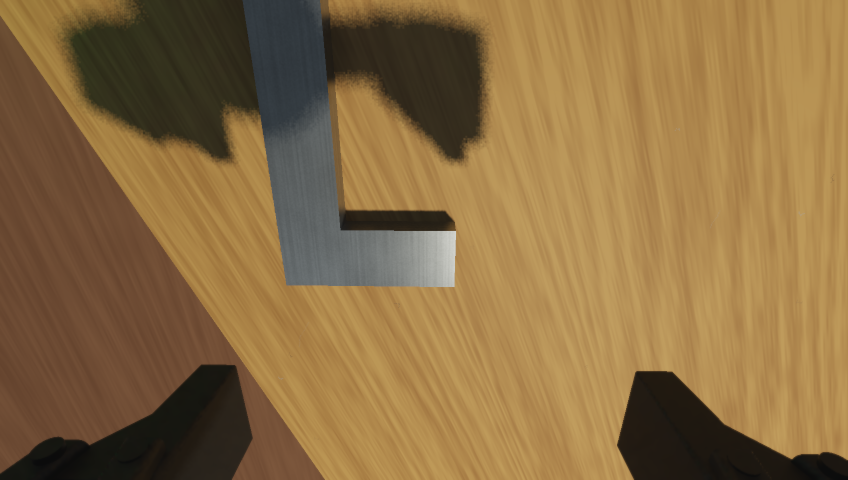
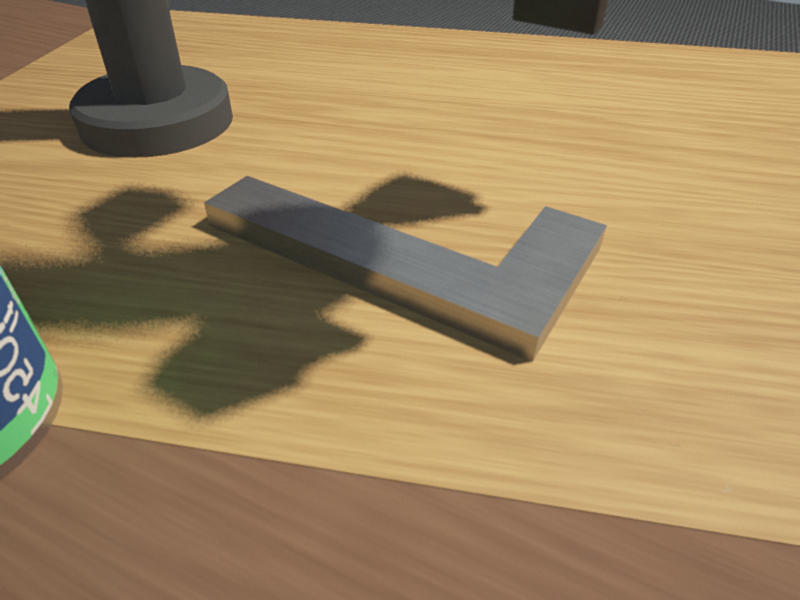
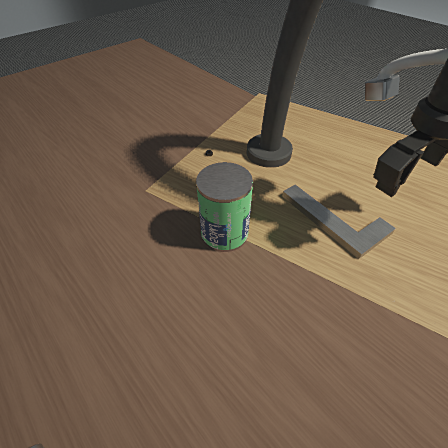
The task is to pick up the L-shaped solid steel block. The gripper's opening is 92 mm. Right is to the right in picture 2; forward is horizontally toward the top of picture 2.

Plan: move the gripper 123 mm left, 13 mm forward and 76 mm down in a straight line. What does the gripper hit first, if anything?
Nothing
